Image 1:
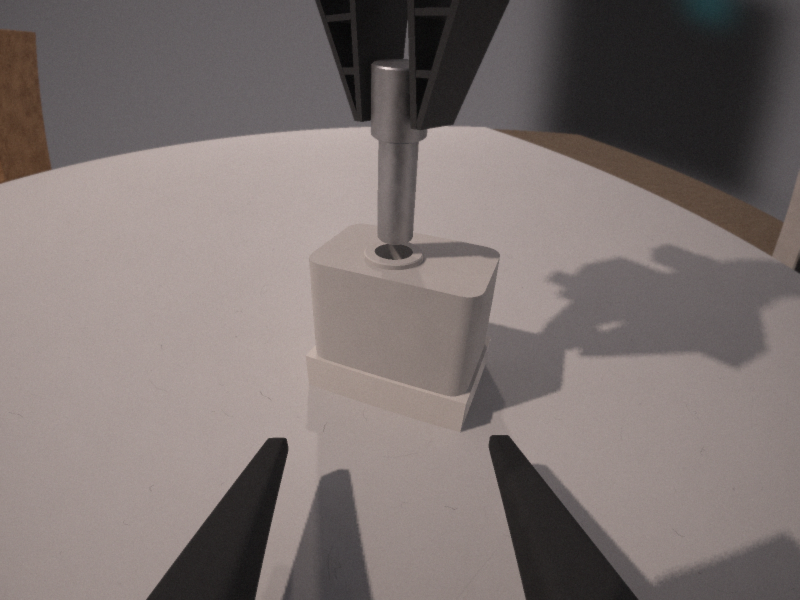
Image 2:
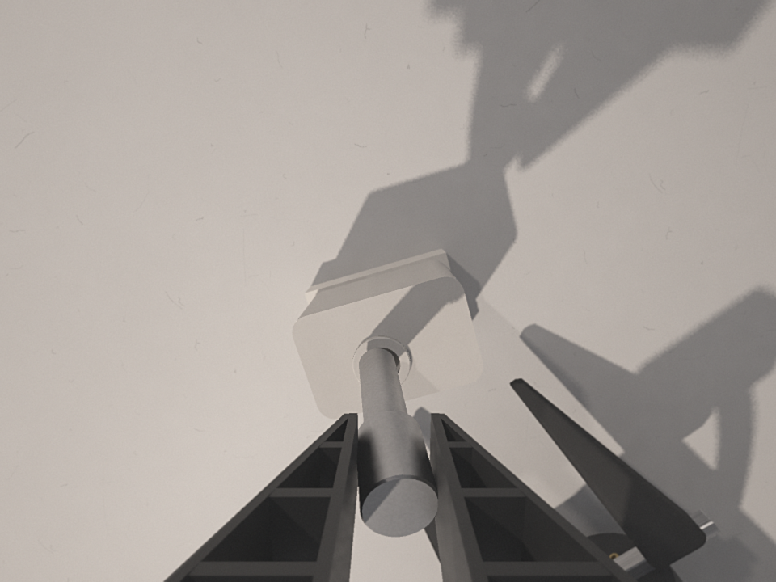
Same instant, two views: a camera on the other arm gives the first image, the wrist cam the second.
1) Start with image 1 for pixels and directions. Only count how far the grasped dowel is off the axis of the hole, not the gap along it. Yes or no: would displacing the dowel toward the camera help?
Yes
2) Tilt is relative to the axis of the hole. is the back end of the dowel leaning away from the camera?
no
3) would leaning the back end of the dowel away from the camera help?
yes
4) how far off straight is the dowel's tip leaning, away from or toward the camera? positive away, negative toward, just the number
+10°
